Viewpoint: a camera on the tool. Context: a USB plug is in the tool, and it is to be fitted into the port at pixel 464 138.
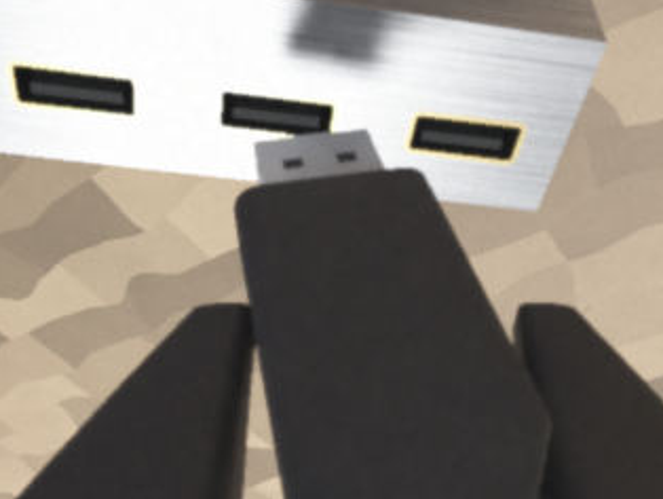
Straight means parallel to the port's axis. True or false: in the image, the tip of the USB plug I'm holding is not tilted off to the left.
False

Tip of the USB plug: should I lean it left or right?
Right.

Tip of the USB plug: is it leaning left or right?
Left.

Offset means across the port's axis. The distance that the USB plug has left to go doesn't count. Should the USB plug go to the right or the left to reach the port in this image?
The right

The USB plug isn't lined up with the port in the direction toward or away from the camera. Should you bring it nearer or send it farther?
Farther

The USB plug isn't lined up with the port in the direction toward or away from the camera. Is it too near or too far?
Too near

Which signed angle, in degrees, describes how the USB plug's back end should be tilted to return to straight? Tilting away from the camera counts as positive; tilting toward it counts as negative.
+9°

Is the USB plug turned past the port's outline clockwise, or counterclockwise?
counterclockwise

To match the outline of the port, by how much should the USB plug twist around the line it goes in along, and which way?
Clockwise, 9°.
